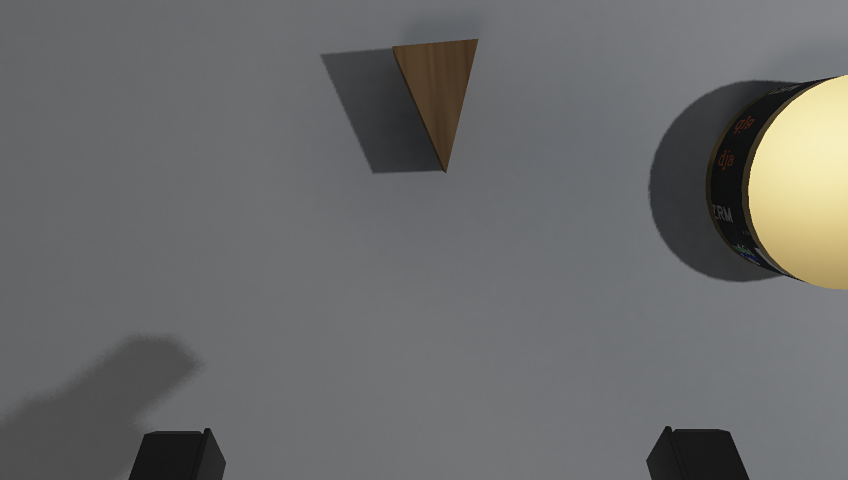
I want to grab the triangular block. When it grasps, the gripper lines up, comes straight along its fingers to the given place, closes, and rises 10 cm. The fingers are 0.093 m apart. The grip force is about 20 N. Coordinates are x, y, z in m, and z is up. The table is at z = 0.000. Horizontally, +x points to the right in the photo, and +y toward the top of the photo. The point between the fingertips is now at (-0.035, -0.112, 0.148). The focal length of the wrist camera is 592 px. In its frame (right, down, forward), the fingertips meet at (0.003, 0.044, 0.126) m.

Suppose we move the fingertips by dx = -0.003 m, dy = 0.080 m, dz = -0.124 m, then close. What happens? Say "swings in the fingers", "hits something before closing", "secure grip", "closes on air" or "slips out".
secure grip
